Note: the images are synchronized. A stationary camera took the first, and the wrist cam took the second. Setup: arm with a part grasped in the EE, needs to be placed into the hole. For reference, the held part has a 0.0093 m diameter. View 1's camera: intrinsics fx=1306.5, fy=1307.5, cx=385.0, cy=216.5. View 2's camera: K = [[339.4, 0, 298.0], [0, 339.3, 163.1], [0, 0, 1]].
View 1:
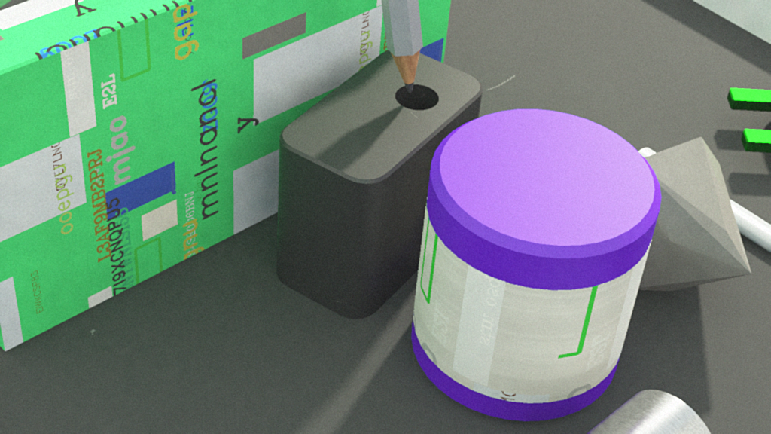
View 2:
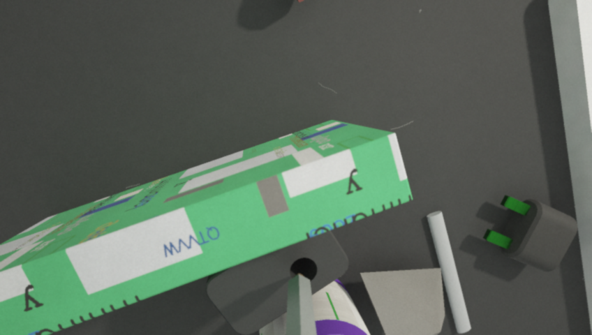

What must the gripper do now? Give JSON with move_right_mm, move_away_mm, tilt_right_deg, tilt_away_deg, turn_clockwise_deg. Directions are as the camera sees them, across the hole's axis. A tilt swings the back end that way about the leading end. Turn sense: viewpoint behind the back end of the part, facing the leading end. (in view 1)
{"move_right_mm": 2.0, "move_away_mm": 1.2, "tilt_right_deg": 11, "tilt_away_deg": -4, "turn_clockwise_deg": 0}
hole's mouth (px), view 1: (417, 97)
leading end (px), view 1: (410, 91)
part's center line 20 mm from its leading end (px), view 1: (402, 24)
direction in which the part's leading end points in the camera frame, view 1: [0.11, 0.80, 0.59]
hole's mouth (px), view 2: (303, 270)
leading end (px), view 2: (298, 274)
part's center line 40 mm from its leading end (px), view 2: (300, 321)
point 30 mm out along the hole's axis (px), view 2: (317, 313)
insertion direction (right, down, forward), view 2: [-0.14, -0.17, 0.97]
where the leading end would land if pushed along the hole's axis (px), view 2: (298, 271)
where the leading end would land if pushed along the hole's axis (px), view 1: (409, 99)
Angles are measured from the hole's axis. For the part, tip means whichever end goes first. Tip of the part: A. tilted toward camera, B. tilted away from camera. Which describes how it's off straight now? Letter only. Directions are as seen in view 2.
B
